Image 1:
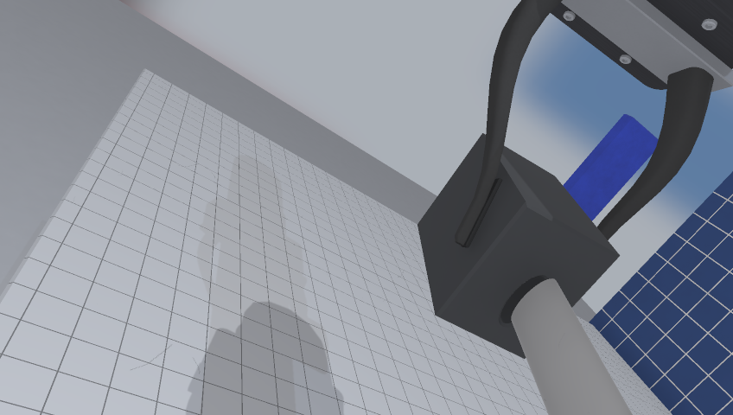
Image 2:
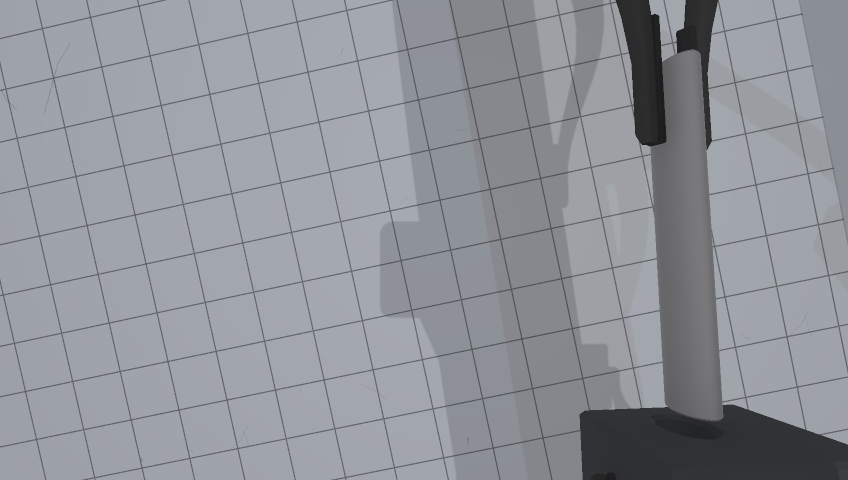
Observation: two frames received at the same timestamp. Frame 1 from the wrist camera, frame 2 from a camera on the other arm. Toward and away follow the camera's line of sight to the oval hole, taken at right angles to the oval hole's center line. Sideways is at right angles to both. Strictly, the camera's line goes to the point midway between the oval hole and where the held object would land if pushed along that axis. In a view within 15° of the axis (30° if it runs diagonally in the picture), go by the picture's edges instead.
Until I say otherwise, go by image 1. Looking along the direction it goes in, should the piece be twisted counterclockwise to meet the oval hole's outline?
Yes.
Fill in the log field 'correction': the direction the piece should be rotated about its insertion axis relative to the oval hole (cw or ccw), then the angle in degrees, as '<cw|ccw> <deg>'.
ccw 2
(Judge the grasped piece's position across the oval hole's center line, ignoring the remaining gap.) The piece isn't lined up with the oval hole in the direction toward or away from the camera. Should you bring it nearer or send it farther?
Farther
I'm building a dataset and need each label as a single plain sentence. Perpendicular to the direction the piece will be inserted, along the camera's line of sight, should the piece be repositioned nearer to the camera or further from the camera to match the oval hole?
It should be repositioned further from the camera.
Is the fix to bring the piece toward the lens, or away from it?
Away from the lens, 2.1 mm.
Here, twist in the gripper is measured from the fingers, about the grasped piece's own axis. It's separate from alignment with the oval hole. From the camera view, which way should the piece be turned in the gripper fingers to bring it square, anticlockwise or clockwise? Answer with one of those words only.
anticlockwise
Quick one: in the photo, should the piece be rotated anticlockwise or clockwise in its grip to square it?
It should be rotated anticlockwise in its grip.
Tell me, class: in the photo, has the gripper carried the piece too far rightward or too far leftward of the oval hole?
It has carried it too far rightward.
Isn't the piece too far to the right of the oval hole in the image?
Yes
